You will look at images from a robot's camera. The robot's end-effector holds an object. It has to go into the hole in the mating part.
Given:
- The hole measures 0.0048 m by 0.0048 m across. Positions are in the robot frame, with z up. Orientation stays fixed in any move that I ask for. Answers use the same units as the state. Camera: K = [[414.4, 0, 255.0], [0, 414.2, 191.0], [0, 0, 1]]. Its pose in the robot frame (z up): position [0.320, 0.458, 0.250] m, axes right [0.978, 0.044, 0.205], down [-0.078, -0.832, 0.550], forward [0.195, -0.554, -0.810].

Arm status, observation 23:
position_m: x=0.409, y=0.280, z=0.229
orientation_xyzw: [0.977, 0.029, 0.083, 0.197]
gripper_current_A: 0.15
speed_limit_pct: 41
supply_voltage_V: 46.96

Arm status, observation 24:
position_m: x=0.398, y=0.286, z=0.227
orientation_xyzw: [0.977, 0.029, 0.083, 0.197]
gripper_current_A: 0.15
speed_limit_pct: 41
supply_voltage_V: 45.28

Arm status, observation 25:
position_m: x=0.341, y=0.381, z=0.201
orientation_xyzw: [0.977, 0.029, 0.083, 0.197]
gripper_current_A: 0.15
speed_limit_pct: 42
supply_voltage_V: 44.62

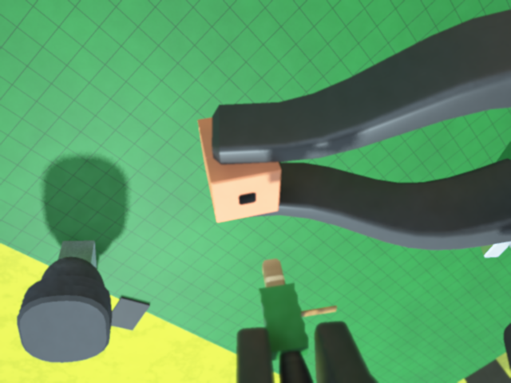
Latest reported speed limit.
42%
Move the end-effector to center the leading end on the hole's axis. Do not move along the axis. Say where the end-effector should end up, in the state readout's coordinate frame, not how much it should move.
x=0.339, y=0.382, z=0.202
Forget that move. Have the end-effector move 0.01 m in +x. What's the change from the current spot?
x=0.010, y=0.000, z=0.000
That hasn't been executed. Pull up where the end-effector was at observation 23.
x=0.409, y=0.280, z=0.229
